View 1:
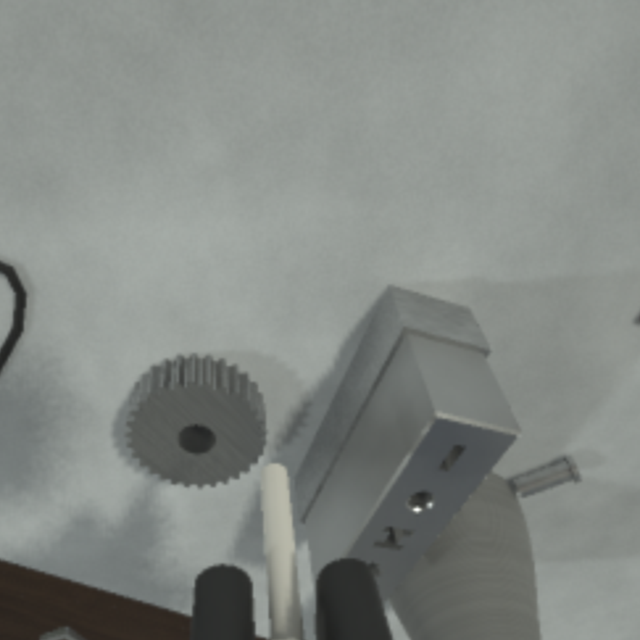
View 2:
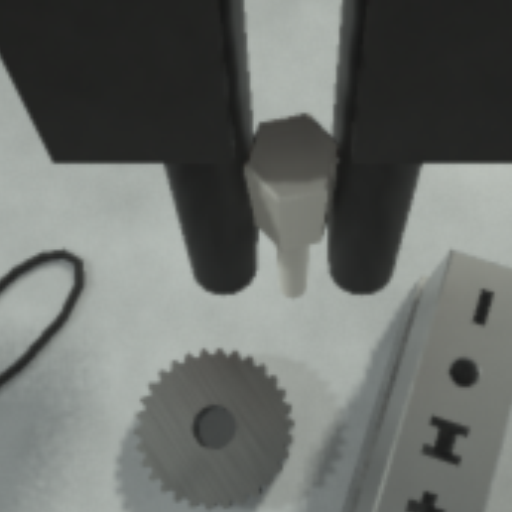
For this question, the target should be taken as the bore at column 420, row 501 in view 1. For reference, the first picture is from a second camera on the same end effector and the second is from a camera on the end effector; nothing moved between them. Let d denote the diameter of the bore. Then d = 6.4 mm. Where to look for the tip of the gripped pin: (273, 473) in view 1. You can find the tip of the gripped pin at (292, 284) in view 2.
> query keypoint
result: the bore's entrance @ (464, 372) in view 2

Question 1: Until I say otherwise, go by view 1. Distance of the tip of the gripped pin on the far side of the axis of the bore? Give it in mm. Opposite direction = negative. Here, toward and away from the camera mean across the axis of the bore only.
-26.3
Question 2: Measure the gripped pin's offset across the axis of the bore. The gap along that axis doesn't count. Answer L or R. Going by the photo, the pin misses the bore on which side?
L
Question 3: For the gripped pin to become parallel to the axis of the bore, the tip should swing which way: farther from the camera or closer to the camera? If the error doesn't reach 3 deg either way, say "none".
none
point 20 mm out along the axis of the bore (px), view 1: (439, 563)
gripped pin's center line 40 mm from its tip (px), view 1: (286, 626)
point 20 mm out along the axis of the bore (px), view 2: (489, 360)
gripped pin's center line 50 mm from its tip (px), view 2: (293, 204)
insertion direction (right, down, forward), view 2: [0.00, 0.21, 0.98]
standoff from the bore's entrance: 6.1 mm
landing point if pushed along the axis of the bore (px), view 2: (292, 291)
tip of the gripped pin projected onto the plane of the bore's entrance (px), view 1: (272, 455)
